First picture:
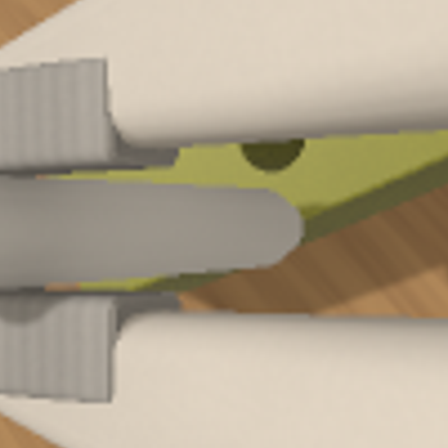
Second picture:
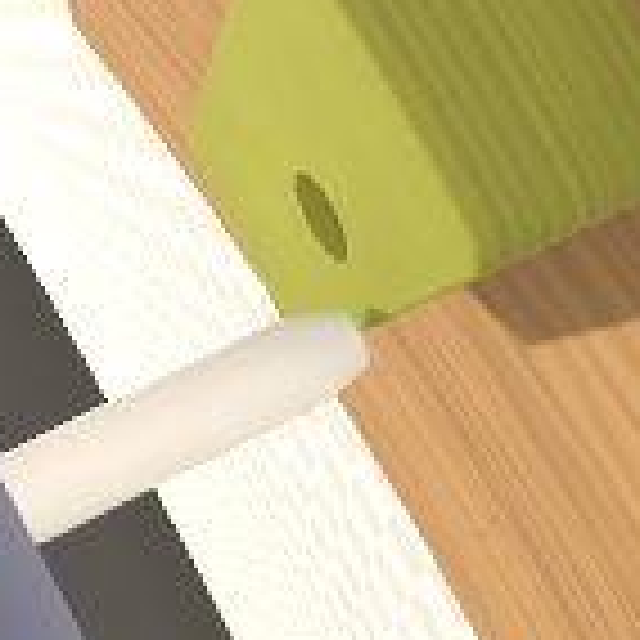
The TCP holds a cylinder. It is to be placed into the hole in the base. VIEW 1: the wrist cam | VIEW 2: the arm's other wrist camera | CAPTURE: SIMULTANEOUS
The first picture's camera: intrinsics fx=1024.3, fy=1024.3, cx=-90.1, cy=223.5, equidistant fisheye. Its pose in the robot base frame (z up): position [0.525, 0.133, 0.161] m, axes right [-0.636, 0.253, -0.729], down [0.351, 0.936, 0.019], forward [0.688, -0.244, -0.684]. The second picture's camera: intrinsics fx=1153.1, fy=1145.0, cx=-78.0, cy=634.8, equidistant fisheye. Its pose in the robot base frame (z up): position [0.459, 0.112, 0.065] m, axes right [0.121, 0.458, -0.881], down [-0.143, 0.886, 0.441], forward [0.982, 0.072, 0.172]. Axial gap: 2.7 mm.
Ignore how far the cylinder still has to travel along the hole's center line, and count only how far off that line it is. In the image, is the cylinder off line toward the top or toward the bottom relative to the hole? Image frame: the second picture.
Toward the bottom
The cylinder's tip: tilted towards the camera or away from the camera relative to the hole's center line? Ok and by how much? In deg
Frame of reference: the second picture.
away, 1°
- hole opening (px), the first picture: (271, 133)
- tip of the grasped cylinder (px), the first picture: (280, 227)
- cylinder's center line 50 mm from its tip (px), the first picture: (67, 231)
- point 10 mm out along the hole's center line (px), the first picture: (238, 129)
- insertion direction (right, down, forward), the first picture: [0.73, -0.02, 0.68]
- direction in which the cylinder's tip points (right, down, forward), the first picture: [0.72, -0.01, 0.69]
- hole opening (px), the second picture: (320, 217)
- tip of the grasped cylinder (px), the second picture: (352, 338)
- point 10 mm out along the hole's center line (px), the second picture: (242, 254)
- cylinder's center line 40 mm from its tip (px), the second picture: (31, 493)
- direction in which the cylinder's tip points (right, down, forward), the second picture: [0.89, -0.44, -0.15]
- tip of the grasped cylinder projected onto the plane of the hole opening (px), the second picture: (372, 328)
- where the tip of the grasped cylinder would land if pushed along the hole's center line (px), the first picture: (288, 226)
